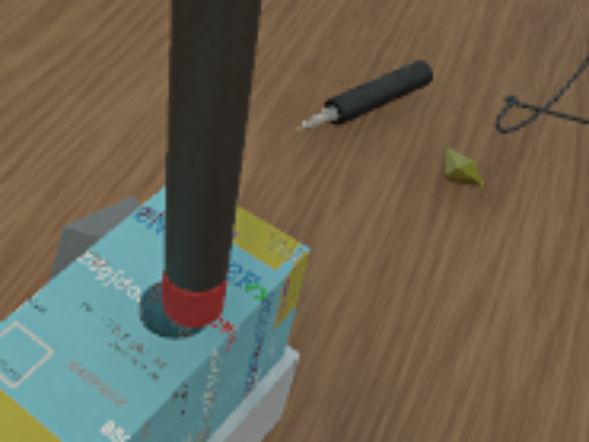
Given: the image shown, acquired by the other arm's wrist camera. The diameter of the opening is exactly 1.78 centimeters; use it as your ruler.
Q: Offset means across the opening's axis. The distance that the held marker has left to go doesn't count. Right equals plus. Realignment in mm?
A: -4 mm
